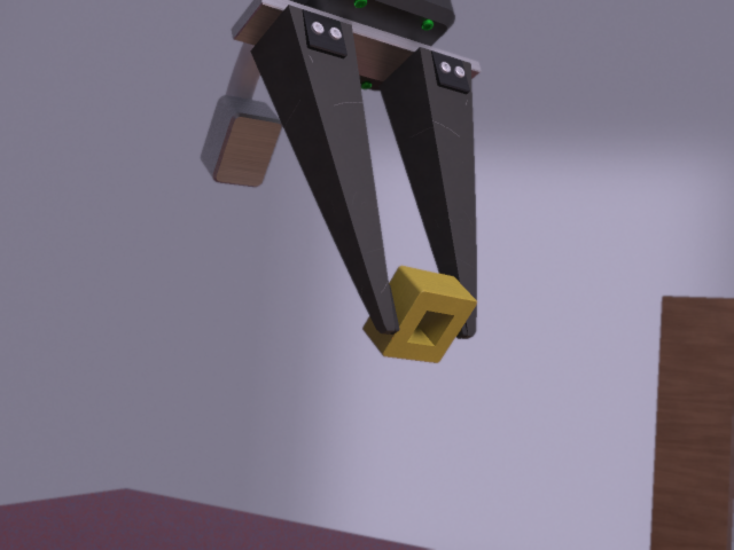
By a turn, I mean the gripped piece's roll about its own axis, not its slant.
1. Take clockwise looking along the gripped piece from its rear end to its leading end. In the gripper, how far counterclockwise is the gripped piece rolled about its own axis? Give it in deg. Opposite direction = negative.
5
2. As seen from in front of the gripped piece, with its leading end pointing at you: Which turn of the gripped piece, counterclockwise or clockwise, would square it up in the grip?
Counterclockwise
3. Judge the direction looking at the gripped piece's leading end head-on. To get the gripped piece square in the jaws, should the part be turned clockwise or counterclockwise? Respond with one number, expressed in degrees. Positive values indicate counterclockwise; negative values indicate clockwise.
5
